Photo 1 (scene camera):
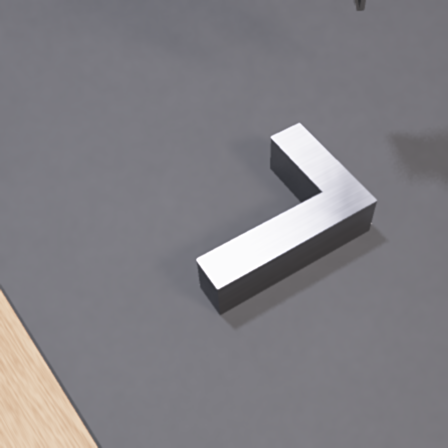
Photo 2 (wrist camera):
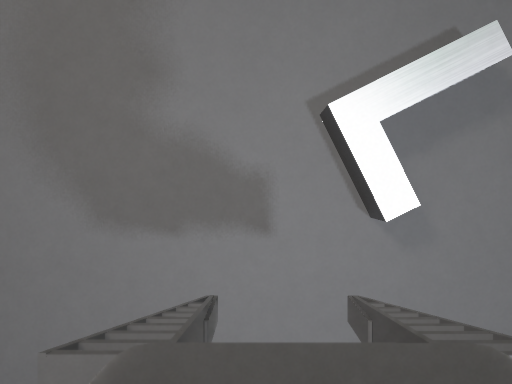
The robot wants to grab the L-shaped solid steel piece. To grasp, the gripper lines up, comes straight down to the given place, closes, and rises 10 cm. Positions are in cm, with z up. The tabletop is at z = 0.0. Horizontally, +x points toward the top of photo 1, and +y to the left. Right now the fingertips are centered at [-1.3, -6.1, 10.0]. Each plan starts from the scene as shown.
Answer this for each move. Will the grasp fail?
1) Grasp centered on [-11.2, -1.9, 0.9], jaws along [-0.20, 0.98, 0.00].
Yes
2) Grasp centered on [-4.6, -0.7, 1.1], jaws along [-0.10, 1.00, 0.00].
Yes
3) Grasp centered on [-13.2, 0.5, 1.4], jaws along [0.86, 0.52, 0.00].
No
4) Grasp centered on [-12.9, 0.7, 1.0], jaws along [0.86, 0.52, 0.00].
No
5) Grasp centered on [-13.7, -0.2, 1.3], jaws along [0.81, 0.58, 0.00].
No
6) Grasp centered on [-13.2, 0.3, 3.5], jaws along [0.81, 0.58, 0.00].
Yes
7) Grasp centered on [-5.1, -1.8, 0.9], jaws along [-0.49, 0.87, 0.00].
Yes
